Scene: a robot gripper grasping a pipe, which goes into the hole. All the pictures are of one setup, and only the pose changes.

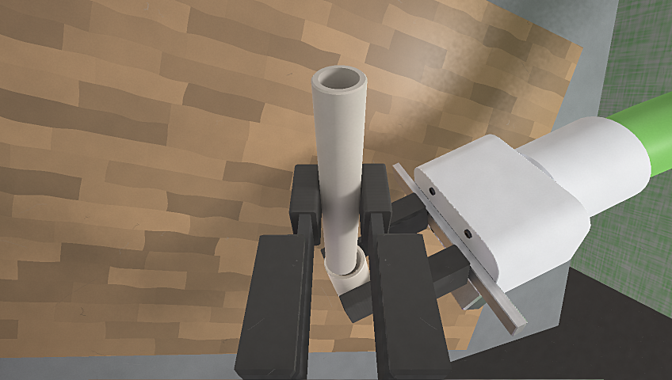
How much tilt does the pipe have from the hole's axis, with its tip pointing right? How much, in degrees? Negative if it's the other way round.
-10
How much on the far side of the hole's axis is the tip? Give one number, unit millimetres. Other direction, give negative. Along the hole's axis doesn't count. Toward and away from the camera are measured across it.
-5.9
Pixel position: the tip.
[341, 260]
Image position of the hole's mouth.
[344, 259]
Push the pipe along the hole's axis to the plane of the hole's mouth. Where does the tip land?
[344, 270]
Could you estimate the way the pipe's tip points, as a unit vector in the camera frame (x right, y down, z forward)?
[0.02, 0.67, 0.74]

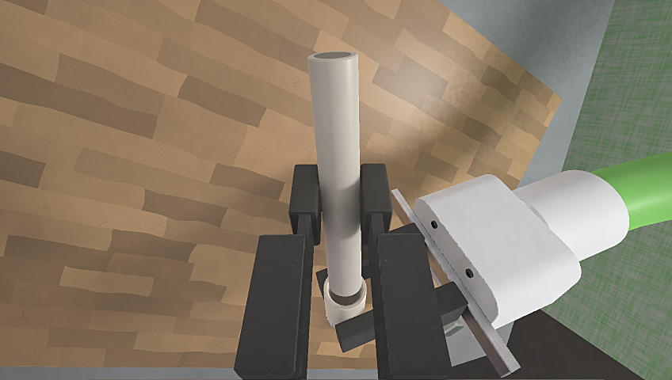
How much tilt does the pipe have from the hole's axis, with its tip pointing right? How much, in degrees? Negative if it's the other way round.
3
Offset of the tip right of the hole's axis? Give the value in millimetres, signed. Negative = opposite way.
0.1
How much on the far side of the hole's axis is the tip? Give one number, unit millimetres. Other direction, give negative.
-5.9
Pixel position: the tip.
[345, 282]
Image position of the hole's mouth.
[344, 288]
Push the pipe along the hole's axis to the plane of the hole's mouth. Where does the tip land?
[345, 299]
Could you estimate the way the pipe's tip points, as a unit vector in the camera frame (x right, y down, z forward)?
[0.06, 0.85, 0.53]

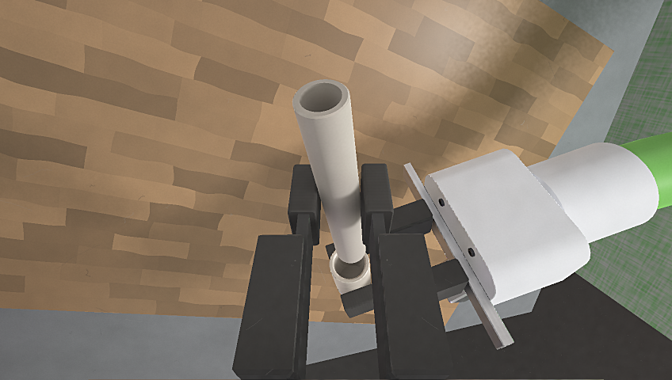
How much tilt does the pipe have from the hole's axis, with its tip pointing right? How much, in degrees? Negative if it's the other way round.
0
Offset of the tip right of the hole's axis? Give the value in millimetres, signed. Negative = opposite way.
2.5
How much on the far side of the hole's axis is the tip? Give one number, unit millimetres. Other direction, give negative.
0.9
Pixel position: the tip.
[350, 249]
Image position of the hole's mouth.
[349, 263]
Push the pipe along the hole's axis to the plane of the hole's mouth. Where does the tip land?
[353, 260]
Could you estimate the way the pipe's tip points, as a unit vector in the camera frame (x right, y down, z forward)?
[0.12, 0.56, 0.82]

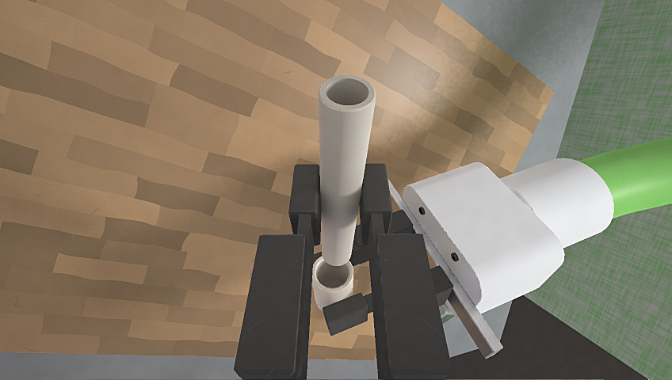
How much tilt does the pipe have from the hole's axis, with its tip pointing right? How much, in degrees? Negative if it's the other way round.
-2
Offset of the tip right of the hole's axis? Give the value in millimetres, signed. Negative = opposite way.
2.7
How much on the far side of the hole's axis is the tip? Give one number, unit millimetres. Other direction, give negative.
5.4
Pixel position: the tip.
[336, 252]
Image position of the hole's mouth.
[332, 271]
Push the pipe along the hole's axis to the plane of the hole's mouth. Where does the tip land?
[336, 262]
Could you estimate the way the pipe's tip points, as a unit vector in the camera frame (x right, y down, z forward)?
[-0.02, 0.59, 0.81]

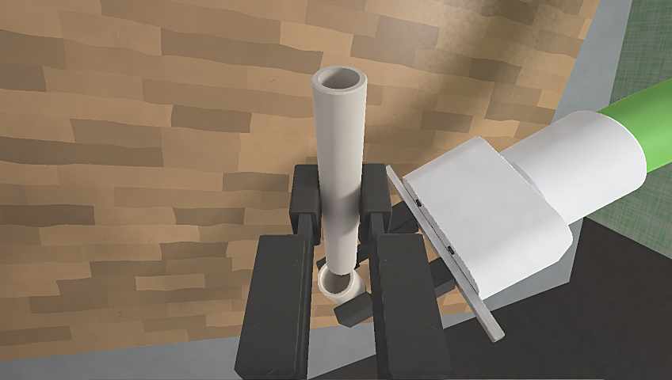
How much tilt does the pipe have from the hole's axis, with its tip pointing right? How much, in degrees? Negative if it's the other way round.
-16
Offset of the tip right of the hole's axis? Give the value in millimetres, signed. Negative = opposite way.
11.3
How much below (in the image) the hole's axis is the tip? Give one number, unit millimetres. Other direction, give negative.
-0.5
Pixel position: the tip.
[341, 260]
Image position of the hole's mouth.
[335, 277]
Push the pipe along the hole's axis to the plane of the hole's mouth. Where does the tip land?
[354, 275]
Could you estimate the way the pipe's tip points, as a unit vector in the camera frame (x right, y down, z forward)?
[0.02, 0.67, 0.74]

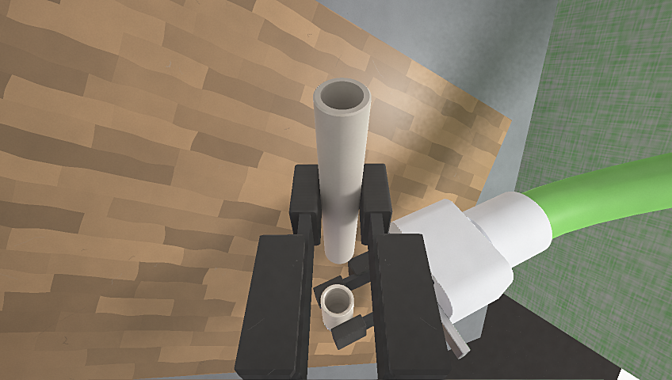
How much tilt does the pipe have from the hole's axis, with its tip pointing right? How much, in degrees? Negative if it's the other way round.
-1
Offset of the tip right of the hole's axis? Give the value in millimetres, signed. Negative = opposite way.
2.1
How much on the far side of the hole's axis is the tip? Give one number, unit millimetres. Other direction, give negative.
-0.5
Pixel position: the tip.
[339, 249]
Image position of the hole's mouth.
[337, 299]
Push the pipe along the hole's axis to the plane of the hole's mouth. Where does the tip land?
[340, 300]
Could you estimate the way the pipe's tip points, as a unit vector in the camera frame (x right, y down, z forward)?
[0.01, 0.57, 0.82]

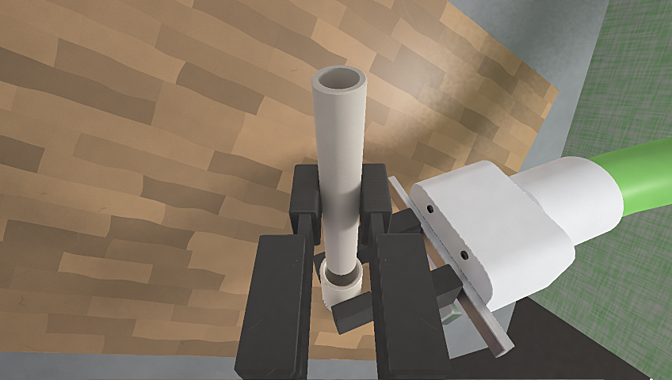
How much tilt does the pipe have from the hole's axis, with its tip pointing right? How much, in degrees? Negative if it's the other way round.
0
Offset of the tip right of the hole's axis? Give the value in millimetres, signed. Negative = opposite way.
0.0
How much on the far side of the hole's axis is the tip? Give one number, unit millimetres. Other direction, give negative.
0.0
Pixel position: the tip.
[341, 260]
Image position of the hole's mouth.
[341, 269]
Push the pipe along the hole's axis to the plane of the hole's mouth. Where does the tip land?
[341, 269]
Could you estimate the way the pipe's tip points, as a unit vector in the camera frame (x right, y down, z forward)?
[0.02, 0.67, 0.74]

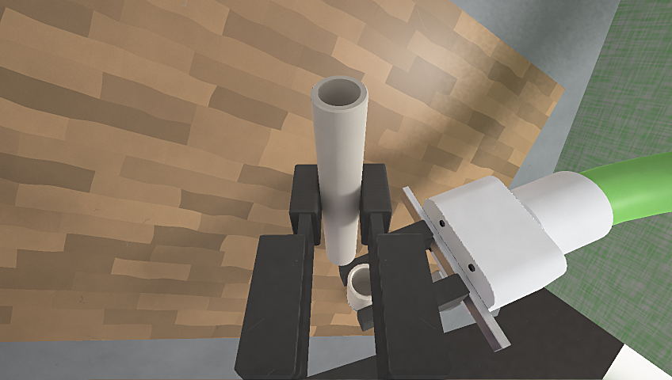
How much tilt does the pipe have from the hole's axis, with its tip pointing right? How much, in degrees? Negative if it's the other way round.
0
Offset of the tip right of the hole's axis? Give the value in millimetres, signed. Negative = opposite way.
-15.4
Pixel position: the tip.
[340, 251]
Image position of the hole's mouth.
[365, 280]
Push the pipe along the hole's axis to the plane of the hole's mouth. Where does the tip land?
[341, 278]
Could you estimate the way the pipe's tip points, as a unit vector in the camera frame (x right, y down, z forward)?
[0.02, 0.59, 0.81]
